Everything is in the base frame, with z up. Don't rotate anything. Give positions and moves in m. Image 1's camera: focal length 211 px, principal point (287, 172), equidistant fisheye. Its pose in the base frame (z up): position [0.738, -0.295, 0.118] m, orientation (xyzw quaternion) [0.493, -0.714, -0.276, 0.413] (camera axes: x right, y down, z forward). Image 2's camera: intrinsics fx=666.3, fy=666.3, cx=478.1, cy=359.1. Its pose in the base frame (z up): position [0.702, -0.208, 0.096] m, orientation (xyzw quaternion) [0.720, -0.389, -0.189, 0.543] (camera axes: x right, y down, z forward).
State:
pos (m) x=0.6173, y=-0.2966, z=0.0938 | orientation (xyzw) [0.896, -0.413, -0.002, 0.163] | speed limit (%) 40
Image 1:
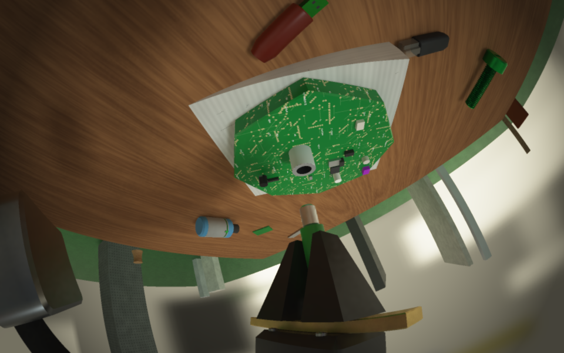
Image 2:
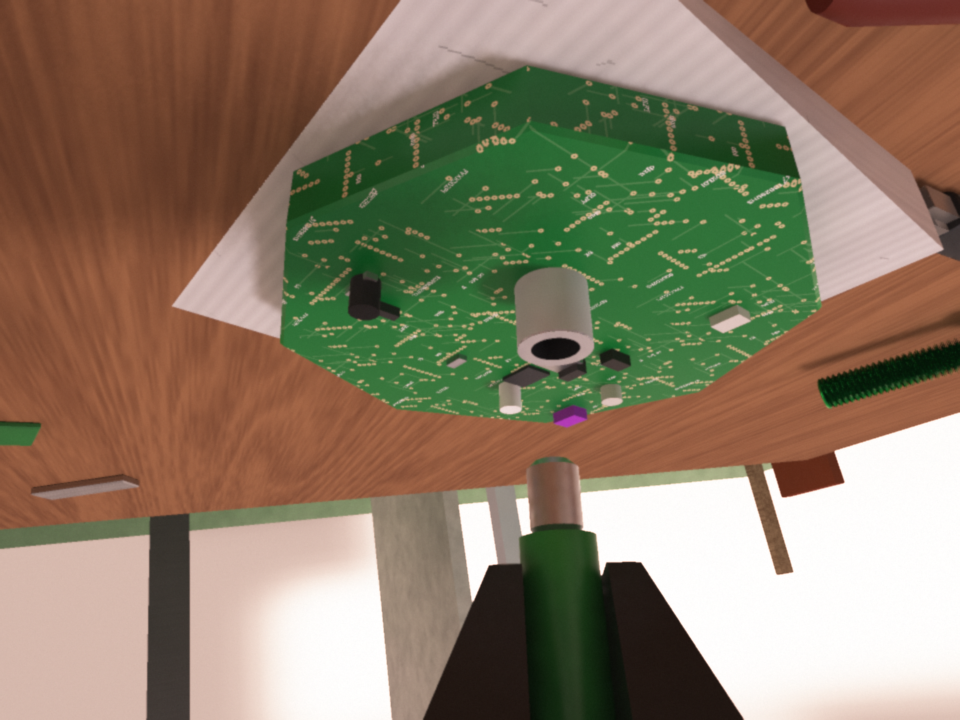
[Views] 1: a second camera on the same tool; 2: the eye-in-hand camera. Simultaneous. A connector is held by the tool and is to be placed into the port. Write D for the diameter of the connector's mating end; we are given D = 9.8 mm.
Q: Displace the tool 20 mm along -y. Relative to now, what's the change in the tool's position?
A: x=0.0000, y=-0.0200, z=0.0000
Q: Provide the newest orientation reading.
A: [0.896, -0.413, -0.002, 0.163]
